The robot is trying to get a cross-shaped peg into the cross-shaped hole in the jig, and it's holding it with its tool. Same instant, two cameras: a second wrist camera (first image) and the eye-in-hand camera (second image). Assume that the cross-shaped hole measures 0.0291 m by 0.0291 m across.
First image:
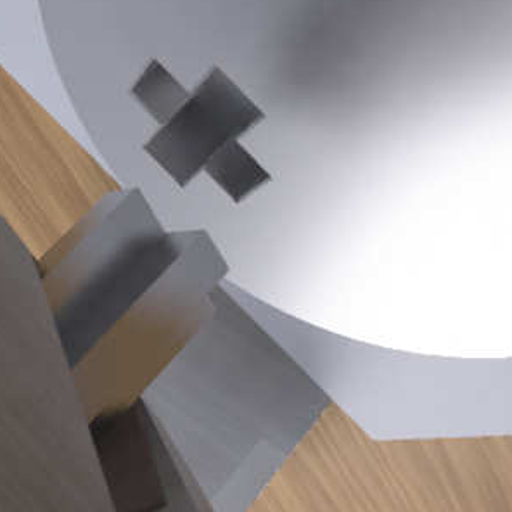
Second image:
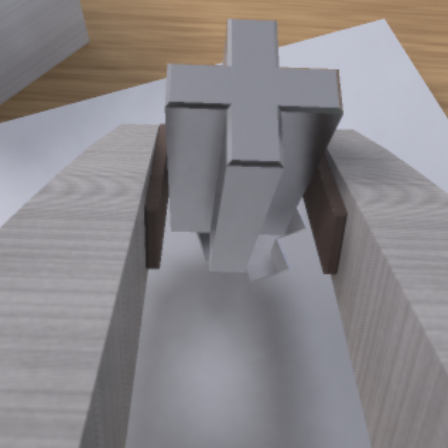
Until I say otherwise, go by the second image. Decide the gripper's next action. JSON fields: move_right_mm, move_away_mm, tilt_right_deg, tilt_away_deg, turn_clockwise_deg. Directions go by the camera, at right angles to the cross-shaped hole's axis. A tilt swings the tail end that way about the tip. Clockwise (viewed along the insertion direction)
{"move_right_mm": 6.3, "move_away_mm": 8.7, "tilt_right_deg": -1, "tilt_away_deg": 0, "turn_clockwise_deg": -20}
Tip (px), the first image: (164, 250)
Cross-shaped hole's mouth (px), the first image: (196, 133)
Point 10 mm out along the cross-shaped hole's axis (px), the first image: (162, 167)
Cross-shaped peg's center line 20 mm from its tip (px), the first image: (87, 330)
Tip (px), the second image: (226, 218)
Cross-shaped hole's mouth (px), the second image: (250, 225)
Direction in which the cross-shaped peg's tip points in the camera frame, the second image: [-0.02, 0.45, 0.89]
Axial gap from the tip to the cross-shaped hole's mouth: 23.6 mm
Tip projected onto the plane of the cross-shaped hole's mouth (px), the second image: (221, 249)
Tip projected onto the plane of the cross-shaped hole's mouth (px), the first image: (246, 162)
